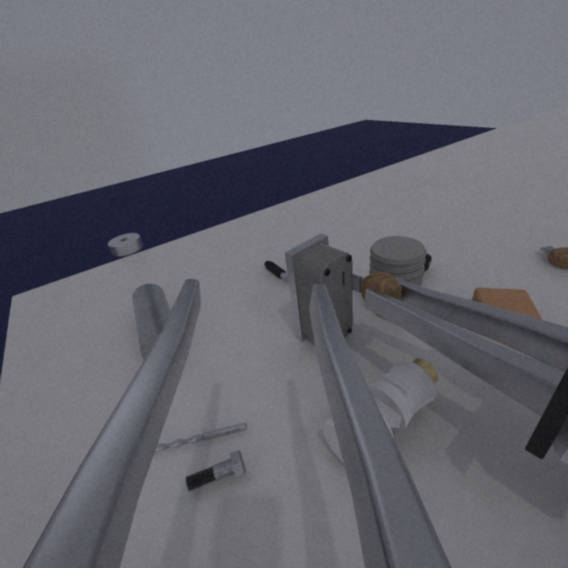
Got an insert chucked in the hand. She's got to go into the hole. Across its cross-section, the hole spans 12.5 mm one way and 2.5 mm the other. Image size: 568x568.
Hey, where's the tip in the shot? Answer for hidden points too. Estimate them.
(351, 281)
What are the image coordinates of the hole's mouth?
(343, 278)
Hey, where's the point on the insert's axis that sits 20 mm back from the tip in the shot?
(377, 290)
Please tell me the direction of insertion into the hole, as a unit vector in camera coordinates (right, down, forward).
[-0.66, -0.35, 0.66]
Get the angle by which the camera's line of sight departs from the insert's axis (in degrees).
59
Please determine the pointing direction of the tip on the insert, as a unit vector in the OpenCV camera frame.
[-0.69, -0.28, 0.67]
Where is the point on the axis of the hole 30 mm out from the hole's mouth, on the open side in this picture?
(379, 294)
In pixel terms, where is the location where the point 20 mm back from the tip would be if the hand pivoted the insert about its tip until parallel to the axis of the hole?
(376, 292)
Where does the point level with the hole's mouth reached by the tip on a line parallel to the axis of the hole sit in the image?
(341, 277)
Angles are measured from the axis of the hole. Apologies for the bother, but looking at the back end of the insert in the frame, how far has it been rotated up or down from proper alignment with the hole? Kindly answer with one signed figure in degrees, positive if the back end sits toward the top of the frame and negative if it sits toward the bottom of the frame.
+4°
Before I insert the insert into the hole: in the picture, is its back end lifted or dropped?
Lifted
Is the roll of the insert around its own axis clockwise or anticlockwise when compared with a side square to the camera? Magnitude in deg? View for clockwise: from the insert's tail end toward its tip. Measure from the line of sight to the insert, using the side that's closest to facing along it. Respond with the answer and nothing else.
34 degrees anticlockwise
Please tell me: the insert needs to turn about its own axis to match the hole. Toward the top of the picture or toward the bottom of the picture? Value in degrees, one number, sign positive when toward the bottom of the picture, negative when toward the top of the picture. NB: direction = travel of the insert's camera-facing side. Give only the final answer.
5
